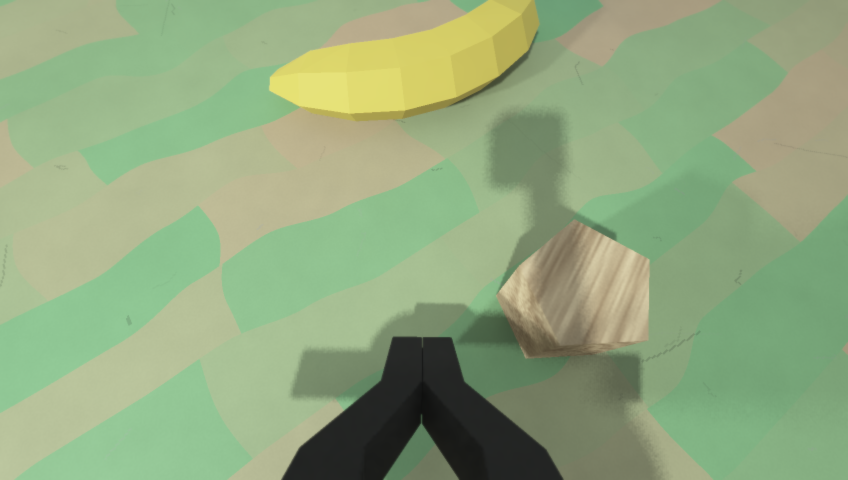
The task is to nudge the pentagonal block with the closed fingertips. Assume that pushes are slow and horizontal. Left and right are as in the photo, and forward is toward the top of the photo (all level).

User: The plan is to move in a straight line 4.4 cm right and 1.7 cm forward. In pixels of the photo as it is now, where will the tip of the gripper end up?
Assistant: [546, 306]

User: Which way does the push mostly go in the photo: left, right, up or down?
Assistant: right

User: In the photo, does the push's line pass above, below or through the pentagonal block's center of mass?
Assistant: Through it

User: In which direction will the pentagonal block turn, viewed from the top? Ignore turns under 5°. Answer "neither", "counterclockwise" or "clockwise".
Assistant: neither
